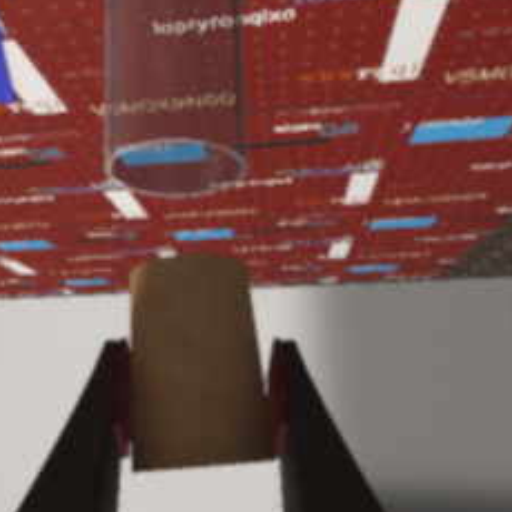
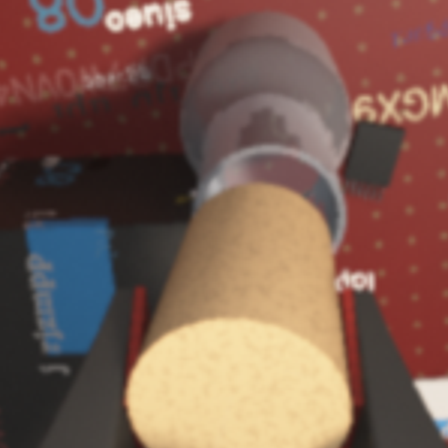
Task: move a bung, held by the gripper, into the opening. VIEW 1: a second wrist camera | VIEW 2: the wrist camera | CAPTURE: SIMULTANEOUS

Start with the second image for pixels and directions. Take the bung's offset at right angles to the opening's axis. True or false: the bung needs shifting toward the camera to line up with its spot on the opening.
False

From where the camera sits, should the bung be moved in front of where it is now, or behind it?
behind

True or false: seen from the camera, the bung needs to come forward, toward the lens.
False

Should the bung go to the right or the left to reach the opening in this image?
The right

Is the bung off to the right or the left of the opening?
It's off to the left.

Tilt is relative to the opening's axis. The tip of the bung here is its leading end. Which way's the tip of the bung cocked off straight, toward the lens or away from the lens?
Toward

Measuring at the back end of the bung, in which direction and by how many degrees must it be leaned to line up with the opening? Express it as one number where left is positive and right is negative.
-4°

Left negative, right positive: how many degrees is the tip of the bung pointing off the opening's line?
4°

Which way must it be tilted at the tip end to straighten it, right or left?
left
